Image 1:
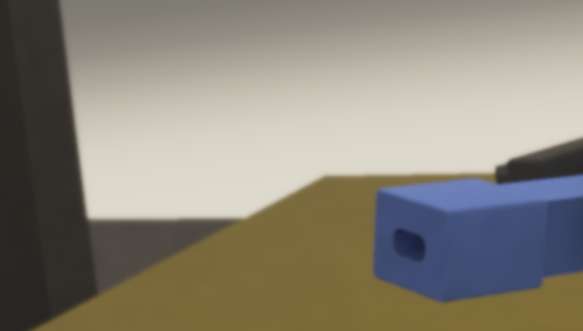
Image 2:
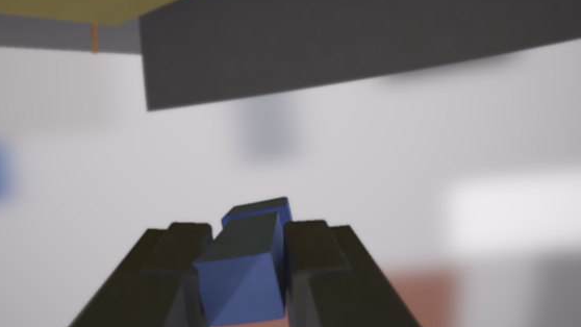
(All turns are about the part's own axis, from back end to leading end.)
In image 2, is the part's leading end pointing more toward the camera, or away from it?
Away

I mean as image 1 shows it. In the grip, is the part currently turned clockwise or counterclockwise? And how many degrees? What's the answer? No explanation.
Clockwise, 10°

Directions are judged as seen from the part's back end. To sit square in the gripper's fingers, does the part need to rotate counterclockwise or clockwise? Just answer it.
Clockwise

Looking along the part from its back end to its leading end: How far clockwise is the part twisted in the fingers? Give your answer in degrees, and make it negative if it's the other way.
-10
